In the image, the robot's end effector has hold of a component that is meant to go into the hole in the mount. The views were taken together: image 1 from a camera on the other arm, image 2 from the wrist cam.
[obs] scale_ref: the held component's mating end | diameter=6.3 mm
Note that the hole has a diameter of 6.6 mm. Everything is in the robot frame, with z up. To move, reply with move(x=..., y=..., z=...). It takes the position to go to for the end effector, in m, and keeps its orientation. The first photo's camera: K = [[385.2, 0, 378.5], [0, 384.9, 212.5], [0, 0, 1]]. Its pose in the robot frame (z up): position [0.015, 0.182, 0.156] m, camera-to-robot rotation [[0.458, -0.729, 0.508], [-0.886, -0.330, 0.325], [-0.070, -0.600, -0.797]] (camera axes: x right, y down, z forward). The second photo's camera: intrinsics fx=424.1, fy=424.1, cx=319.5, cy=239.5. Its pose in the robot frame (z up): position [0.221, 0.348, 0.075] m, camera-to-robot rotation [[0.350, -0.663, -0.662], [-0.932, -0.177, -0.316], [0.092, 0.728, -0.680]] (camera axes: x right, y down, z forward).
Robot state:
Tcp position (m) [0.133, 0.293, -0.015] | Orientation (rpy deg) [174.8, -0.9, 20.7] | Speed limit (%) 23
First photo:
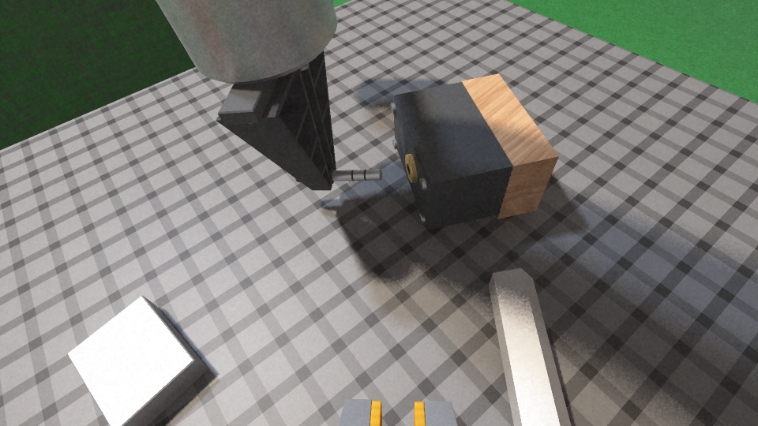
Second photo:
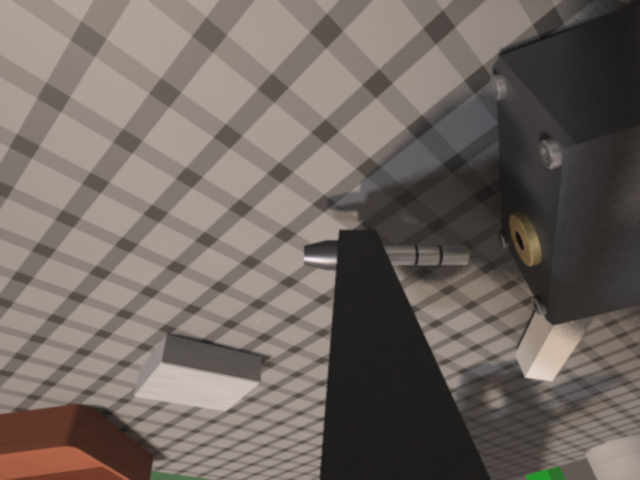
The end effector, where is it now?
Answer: [0.133, 0.293, -0.015]
